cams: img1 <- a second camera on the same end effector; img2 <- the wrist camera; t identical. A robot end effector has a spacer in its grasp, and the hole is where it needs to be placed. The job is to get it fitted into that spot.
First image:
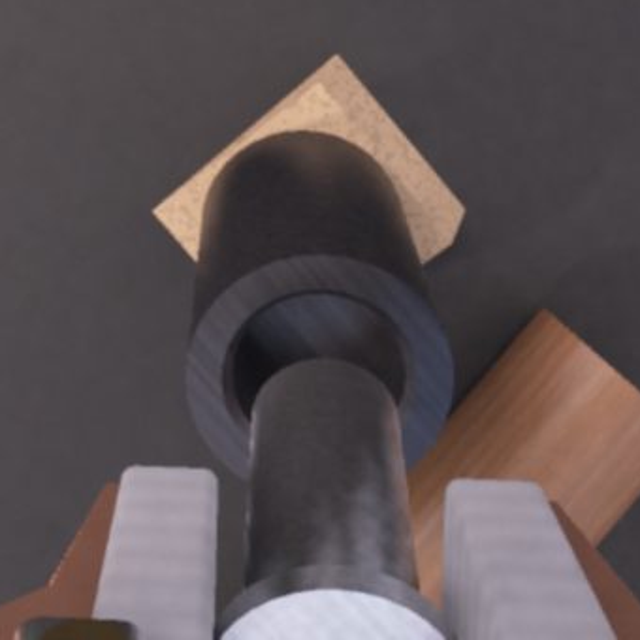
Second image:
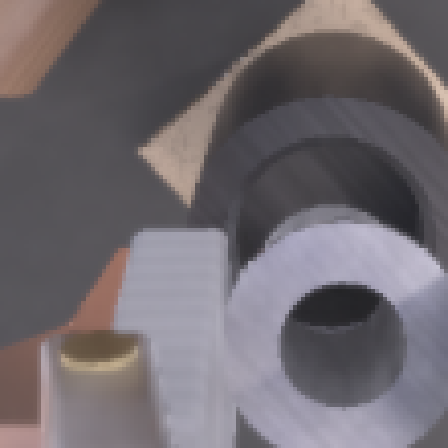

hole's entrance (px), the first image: [319, 380]
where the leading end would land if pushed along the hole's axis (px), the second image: [331, 252]
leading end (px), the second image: [331, 280]
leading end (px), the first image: [324, 421]
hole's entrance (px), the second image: [330, 240]
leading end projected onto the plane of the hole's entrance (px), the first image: [318, 369]
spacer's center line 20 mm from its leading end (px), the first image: [332, 617]
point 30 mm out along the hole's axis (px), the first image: [345, 620]
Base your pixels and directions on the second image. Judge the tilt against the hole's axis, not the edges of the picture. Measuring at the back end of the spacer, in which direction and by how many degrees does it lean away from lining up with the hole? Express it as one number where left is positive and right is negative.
-2°
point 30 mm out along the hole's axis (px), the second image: [329, 354]
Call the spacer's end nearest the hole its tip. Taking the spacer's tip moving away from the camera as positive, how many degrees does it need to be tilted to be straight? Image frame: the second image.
-7°
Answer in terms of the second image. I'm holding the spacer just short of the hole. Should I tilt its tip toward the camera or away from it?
Toward the camera.
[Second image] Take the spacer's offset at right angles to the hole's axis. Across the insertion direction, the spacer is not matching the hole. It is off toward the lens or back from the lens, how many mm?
Back from the lens, 1.1 mm.
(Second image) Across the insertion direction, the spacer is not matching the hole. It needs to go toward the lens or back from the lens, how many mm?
Toward the lens, 1.1 mm.
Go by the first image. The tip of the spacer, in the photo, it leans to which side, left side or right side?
right
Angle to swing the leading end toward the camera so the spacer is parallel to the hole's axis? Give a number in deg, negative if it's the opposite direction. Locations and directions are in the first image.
-6
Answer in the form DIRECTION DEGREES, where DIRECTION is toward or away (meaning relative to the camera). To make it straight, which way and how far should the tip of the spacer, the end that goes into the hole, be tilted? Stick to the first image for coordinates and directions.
away 6
